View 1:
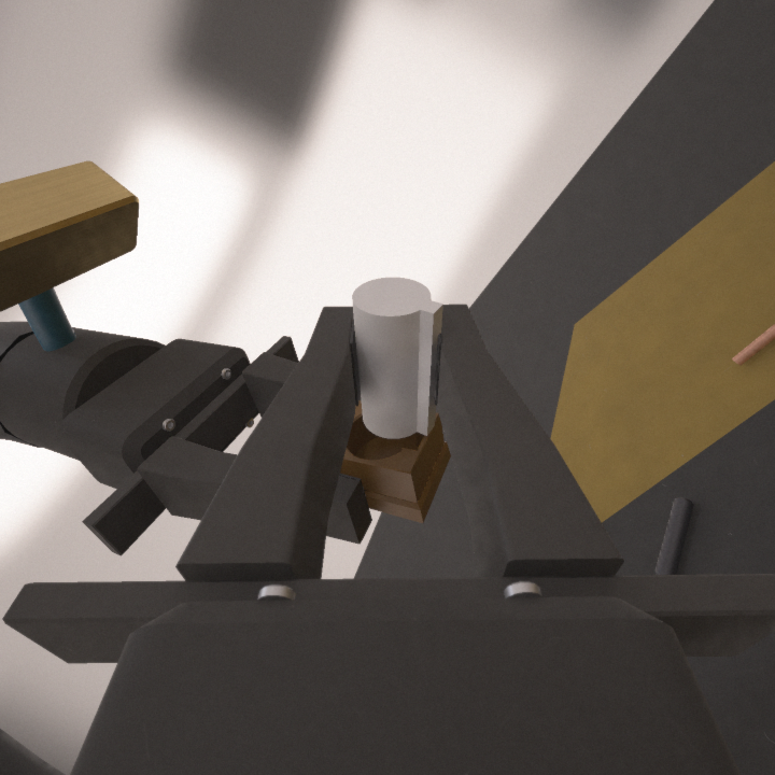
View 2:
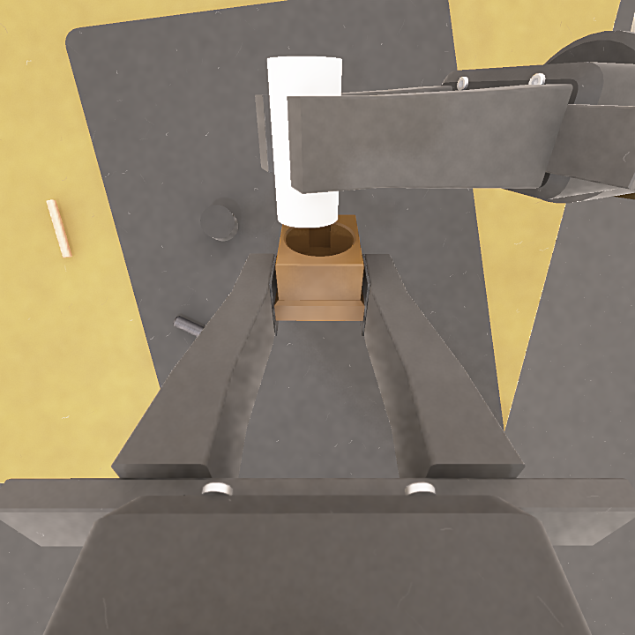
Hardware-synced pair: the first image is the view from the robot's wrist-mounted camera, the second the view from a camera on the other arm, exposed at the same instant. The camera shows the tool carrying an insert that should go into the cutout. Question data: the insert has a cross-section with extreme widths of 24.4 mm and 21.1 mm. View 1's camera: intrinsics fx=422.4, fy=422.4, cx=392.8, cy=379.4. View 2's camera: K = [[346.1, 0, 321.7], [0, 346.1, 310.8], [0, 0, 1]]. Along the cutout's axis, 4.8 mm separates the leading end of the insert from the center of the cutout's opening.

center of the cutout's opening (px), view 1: (378, 431)
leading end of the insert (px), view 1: (394, 415)
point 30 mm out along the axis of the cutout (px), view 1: (360, 359)
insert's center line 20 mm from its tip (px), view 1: (393, 368)
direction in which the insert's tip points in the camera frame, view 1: [0.02, 0.76, 0.65]
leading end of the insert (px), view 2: (307, 217)
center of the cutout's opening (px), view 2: (319, 236)
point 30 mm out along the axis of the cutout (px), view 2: (320, 146)
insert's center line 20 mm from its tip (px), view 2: (306, 156)
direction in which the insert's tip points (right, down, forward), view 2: [0.00, 0.84, 0.54]
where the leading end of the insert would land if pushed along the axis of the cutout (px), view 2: (308, 230)
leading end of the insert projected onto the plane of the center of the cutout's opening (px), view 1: (396, 425)
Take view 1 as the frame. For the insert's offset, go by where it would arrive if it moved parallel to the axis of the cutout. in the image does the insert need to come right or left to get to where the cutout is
left
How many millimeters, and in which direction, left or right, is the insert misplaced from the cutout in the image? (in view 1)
6.3 mm, right
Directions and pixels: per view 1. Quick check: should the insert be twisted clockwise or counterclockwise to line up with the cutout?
counterclockwise
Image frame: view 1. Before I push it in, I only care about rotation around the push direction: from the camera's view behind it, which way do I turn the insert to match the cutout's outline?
Counterclockwise
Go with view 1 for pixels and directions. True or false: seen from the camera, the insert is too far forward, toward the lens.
False
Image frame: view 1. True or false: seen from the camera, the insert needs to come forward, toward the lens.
True
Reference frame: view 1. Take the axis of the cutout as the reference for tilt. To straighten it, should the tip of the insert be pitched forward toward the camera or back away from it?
The tip should be pitched forward toward the camera.
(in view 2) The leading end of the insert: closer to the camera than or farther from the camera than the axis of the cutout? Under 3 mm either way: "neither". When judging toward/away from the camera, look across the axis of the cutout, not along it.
farther
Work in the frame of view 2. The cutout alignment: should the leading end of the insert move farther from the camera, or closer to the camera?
closer
